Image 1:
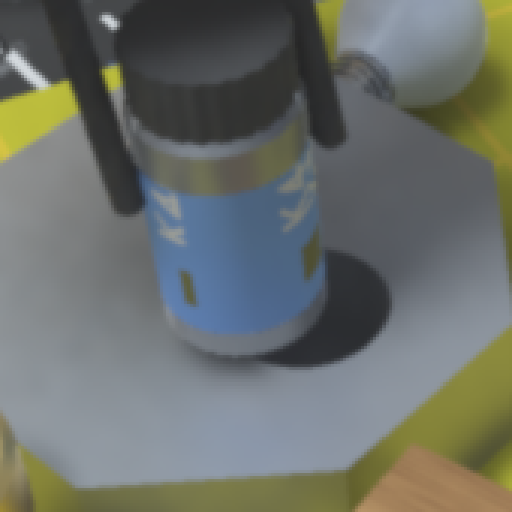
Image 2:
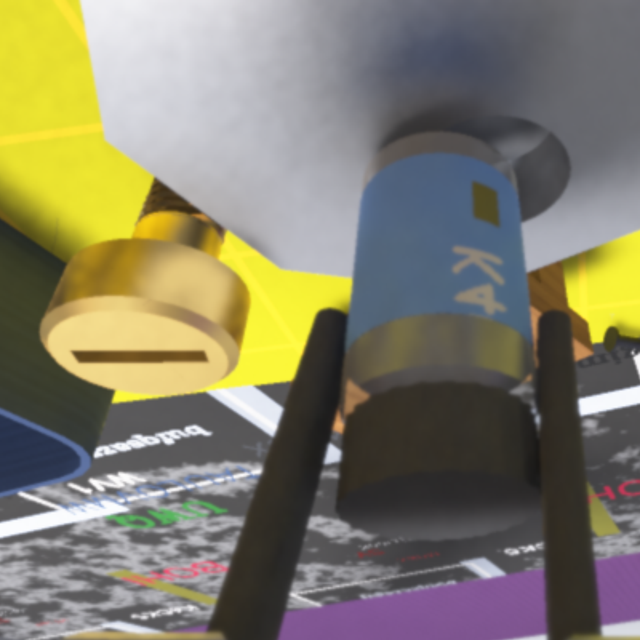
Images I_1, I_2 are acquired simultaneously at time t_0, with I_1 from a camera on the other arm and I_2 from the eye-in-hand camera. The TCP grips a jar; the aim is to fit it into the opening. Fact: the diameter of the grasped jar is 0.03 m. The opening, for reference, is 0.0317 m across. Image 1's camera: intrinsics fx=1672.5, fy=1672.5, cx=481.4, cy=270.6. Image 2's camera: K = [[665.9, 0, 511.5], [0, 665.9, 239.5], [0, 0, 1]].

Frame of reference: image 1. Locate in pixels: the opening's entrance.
[307, 306]
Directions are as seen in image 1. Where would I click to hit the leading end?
[247, 303]
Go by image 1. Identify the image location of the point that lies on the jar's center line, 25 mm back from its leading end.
[231, 205]
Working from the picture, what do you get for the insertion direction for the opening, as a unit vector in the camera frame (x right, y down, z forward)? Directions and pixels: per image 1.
[0.01, 0.71, 0.70]
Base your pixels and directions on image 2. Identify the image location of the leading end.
[440, 182]
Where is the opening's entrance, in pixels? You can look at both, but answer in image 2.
[493, 176]
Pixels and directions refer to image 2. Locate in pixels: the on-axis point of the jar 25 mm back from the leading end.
[440, 285]
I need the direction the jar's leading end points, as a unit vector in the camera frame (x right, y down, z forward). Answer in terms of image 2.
[-0.07, -0.77, 0.64]
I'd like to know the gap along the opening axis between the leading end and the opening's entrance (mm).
3.1
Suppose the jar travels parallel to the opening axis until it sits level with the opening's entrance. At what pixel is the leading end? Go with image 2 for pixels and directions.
[440, 172]
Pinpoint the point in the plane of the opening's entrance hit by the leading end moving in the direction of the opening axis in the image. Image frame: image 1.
[248, 314]
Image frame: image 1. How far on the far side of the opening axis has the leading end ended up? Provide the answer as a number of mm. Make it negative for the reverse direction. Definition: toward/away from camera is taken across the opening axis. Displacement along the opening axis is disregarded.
-0.2
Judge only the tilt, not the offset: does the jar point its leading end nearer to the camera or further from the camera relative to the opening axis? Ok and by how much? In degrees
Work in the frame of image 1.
0°
